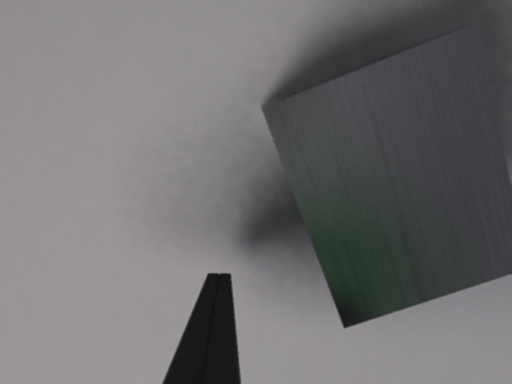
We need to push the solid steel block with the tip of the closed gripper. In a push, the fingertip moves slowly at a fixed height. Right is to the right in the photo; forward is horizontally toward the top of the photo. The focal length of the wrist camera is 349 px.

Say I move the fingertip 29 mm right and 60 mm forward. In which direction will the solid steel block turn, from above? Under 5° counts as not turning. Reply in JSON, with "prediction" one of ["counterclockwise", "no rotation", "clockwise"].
{"prediction": "clockwise"}

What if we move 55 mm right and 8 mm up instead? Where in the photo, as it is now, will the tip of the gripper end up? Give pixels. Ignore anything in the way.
[405, 298]
